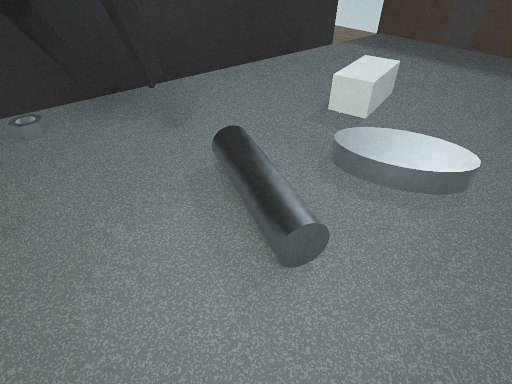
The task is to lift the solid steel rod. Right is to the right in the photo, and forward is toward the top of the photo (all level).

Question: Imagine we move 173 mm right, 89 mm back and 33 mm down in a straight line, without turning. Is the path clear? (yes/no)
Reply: yes
